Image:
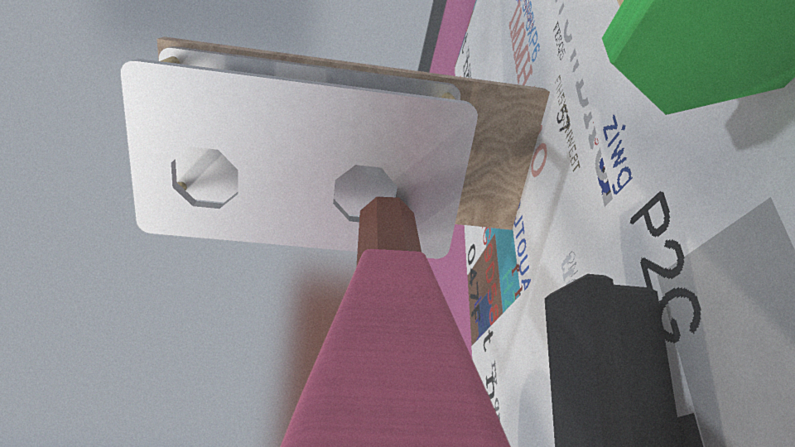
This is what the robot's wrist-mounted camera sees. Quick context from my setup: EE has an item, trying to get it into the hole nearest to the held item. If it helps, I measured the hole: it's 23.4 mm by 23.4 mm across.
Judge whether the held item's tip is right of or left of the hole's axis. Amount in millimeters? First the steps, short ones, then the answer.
Leading end at [386, 220], hole at [365, 195]
Gap along the axis ≈ 2.1 mm
Pushed straight in, it lands at [386, 218]
Its miss has a component of 19.6 px right
Scale that way ≈ 2.6 px/mm
Offset = 19.6 / 2.6 = 7.5 mm
So: right, 7.5 mm

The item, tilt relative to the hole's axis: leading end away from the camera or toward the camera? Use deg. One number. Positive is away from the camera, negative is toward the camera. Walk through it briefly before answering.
If it were straight, the item would be seen about 26° from end-on
It's seen about 24° from end-on
Its back end leans 26 - 24 = 2° toward the camera, so its leading end points away from the camera
So: +2

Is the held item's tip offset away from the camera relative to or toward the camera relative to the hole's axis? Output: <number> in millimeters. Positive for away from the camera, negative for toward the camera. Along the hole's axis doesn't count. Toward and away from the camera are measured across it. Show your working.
Leading end at [386, 220], hole at [365, 195]
Gap along the axis ≈ 2.1 mm
Pushed straight in, it lands at [386, 218]
Its miss has a component of 24.5 px away from the camera
Scale that way ≈ 2.36 px/mm
Offset = 24.5 / 2.36 = 10.4 mm
So: +10.4
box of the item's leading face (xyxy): [362, 198, 410, 242]
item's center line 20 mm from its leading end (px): [387, 243]
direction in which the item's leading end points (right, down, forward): [-0.05, -0.41, 0.91]
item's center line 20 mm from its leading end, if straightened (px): [388, 246]
